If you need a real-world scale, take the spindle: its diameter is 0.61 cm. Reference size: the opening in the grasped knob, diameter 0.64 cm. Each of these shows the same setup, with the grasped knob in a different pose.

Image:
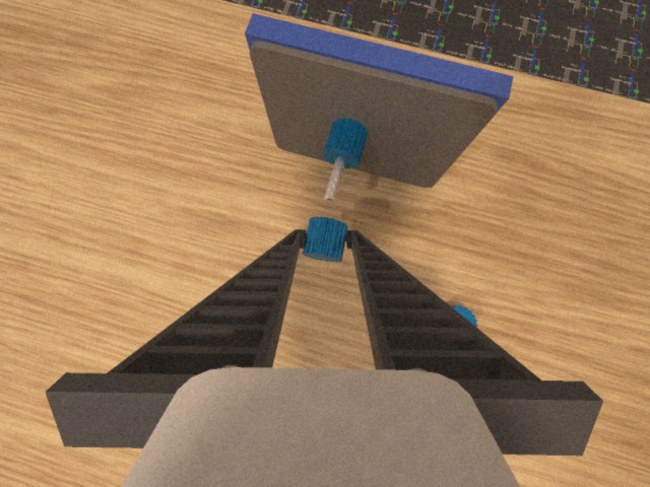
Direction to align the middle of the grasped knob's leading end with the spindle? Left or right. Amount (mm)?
left, 3.7 mm
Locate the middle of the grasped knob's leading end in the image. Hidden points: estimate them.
[328, 223]
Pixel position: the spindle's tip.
[328, 201]
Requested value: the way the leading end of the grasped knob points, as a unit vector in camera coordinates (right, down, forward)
[0.19, -0.96, 0.20]
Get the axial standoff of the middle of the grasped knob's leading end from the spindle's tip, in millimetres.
12.2 mm

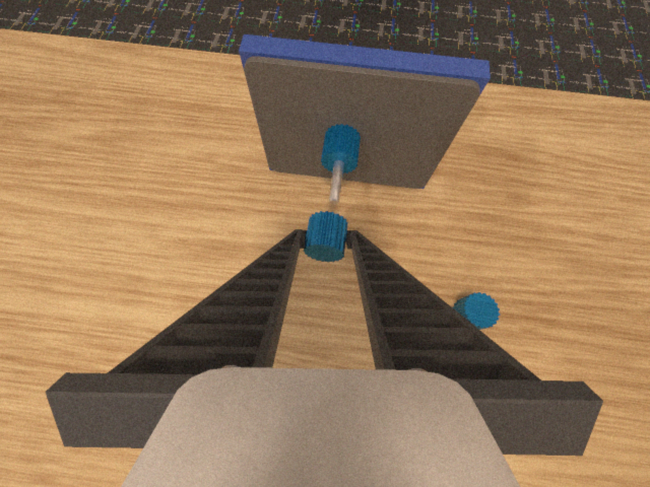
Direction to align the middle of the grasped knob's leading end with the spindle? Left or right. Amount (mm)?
right, 1.5 mm
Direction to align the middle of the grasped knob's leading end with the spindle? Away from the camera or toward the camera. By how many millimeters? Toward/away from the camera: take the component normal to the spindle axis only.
toward, 1.9 mm
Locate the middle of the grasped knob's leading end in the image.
[328, 221]
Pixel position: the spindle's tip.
[333, 202]
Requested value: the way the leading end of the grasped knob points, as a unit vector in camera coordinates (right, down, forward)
[0.13, -0.88, 0.45]
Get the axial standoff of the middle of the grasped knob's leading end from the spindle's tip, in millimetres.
11.5 mm

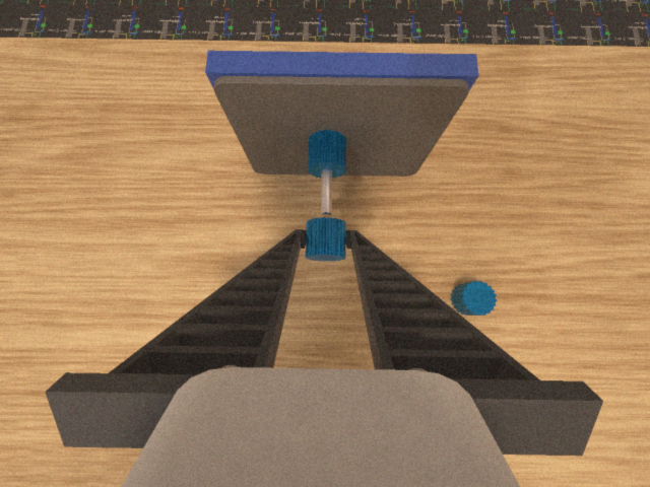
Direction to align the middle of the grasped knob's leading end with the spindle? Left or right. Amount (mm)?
0.0 mm
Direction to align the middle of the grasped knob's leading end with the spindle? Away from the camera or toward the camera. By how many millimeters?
0.0 mm
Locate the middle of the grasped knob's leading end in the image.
[326, 222]
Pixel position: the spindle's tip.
[326, 215]
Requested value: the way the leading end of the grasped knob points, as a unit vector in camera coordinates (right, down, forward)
[0.02, -0.98, 0.21]
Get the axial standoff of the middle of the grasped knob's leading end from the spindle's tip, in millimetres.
4.5 mm

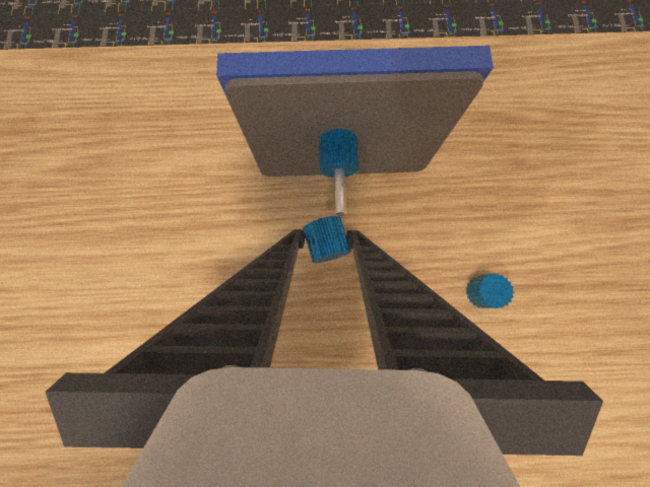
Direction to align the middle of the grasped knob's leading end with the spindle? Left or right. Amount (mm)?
right, 11.0 mm
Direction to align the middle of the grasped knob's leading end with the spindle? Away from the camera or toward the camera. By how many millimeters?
toward, 1.4 mm
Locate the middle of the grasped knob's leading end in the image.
[321, 223]
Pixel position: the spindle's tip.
[341, 214]
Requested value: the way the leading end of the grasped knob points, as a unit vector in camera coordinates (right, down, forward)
[-0.28, -0.94, 0.20]
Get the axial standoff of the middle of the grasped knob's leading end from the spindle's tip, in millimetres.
3.9 mm

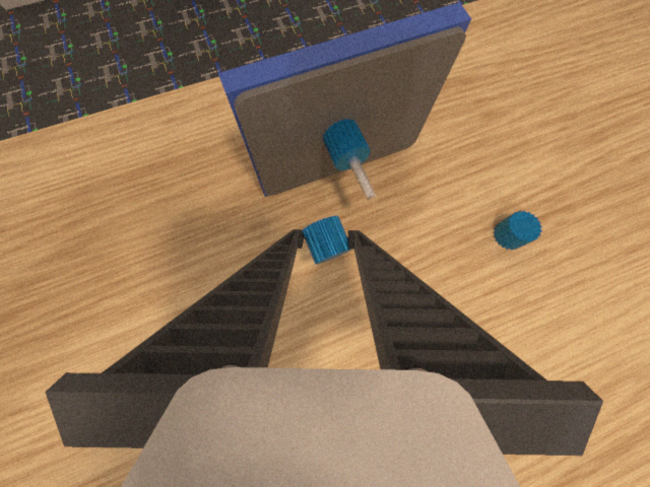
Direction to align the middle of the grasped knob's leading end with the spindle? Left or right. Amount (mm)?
right, 31.6 mm
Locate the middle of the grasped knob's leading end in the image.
[320, 223]
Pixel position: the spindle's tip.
[372, 198]
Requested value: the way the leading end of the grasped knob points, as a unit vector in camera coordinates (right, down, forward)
[-0.38, -0.92, 0.13]
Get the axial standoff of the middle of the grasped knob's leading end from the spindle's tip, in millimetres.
1.7 mm

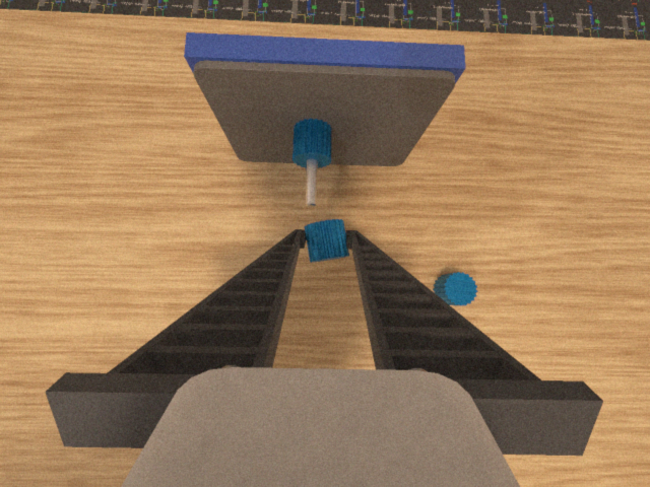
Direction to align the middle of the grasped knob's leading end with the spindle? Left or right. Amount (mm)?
left, 7.4 mm
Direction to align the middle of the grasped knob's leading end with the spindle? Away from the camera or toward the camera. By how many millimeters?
toward, 1.4 mm
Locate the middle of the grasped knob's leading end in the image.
[323, 223]
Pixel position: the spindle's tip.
[310, 206]
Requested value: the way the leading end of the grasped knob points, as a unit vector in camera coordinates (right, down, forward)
[-0.16, -0.98, 0.10]
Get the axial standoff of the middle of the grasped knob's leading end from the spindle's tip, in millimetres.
9.4 mm

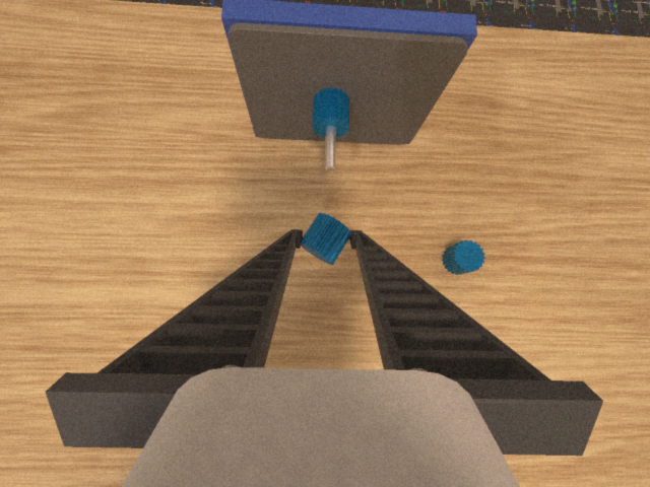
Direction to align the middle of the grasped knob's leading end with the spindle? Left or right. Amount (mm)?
left, 3.0 mm
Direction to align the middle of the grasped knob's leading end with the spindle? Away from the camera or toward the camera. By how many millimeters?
away, 2.5 mm
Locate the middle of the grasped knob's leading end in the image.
[335, 224]
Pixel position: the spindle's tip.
[330, 169]
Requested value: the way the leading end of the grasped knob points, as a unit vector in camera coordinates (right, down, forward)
[0.53, -0.83, 0.19]
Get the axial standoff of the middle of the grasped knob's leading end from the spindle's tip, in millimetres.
33.7 mm
